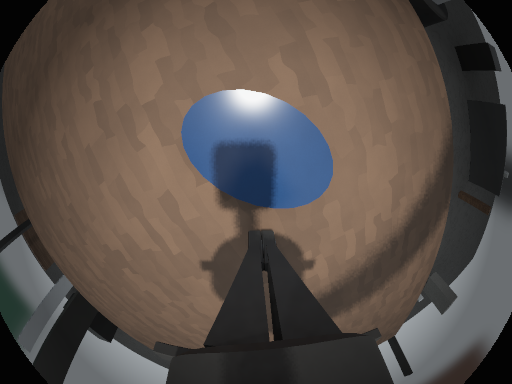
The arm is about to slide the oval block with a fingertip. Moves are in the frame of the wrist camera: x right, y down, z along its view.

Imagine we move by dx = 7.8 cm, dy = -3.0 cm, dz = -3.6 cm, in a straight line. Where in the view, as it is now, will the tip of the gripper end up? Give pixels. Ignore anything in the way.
(373, 198)

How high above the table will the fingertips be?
3.1 cm

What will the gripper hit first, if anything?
Nothing
